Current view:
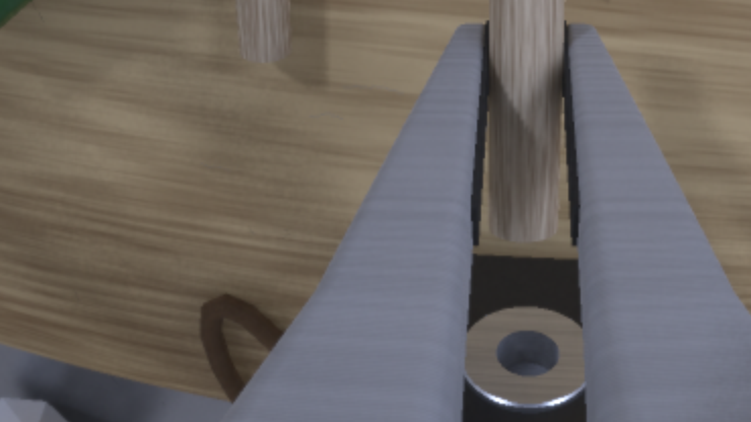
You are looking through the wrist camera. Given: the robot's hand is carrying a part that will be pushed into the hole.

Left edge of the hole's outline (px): (496, 351)
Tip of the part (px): (523, 226)

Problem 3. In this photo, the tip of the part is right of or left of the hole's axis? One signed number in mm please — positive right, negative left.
-2

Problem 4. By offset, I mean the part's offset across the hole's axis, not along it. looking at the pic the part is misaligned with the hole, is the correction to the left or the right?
to the right

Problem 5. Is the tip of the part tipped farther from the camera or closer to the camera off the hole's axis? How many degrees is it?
12° closer

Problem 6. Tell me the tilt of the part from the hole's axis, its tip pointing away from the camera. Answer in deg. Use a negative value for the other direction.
-12

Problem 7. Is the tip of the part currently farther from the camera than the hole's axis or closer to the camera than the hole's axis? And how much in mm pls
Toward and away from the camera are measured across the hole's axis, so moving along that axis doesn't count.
2 mm closer
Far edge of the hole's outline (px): (529, 330)
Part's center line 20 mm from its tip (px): (525, 96)
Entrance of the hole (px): (527, 352)
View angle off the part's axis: 64°
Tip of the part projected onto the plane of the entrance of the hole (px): (516, 360)
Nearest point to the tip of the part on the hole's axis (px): (536, 218)

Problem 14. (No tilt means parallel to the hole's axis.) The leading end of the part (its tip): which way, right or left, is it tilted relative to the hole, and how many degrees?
Right, 2°
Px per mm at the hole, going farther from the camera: 4.2
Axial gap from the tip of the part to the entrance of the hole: 30 mm
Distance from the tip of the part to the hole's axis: 3 mm
